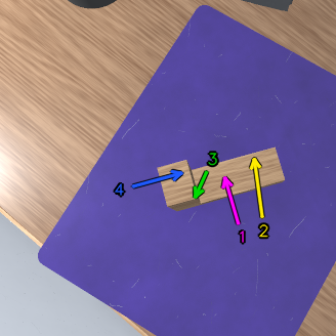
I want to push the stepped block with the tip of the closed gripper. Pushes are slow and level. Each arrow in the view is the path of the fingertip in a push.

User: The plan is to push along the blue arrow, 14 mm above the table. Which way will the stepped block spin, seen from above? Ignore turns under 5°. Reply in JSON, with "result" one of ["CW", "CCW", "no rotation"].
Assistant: {"result": "CW"}
